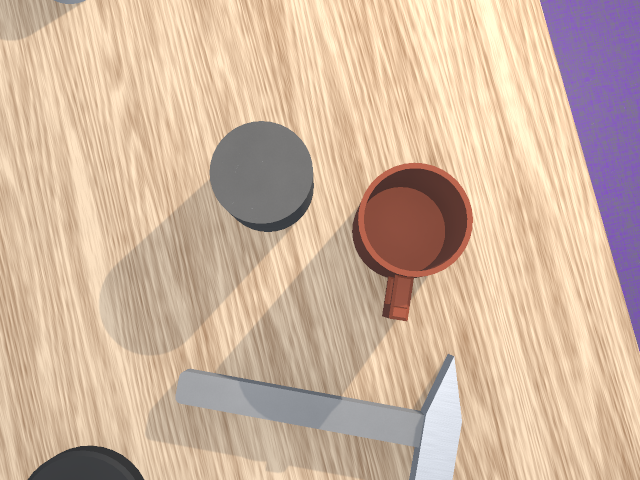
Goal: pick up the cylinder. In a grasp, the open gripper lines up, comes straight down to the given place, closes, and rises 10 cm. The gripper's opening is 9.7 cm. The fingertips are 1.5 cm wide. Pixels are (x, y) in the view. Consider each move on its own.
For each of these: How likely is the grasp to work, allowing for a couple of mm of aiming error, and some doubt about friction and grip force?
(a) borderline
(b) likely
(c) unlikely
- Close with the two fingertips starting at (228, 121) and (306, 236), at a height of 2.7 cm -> b
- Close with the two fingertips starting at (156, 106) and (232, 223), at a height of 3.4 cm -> c
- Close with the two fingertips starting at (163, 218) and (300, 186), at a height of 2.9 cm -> c
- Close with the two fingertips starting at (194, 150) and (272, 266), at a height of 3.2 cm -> c
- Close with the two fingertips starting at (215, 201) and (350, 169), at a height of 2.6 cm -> b
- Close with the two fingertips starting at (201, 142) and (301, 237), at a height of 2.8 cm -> b
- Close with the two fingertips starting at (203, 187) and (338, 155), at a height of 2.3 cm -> b
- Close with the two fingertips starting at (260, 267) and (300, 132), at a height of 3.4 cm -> b
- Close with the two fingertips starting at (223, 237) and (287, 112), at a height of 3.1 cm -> b
